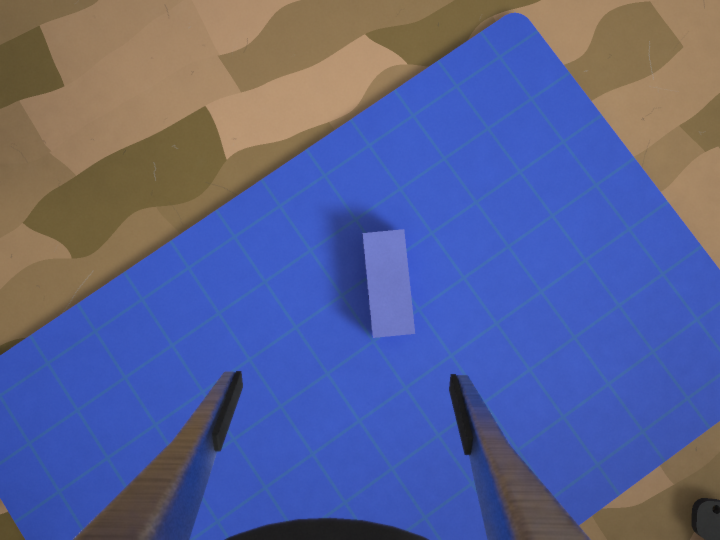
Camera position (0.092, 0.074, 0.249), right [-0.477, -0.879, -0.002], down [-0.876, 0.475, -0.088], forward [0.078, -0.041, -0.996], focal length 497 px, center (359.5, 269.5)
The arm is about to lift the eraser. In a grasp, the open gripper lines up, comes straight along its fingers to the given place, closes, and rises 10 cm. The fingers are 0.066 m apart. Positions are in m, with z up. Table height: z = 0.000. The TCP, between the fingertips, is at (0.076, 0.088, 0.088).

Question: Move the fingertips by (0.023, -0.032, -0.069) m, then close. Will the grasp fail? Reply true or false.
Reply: true

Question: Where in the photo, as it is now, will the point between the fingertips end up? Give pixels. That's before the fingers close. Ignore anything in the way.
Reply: (388, 282)
